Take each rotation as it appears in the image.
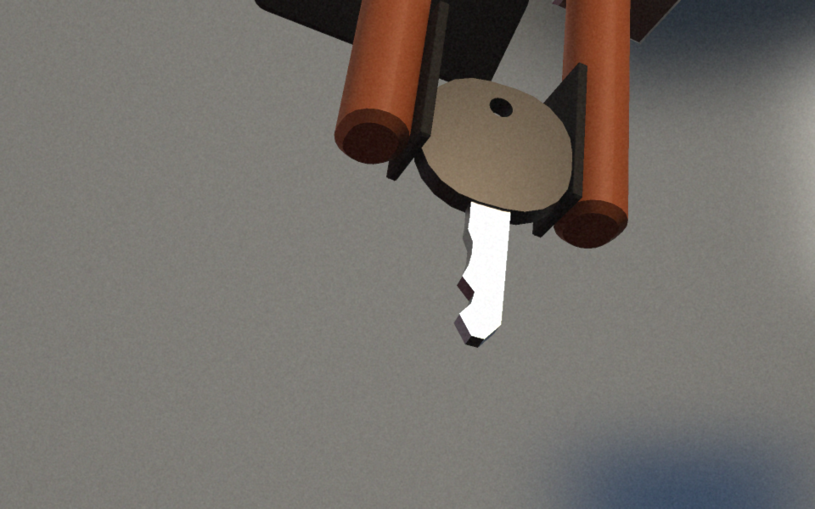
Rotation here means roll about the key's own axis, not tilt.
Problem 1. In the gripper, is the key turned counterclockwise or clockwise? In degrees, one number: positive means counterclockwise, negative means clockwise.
8.5
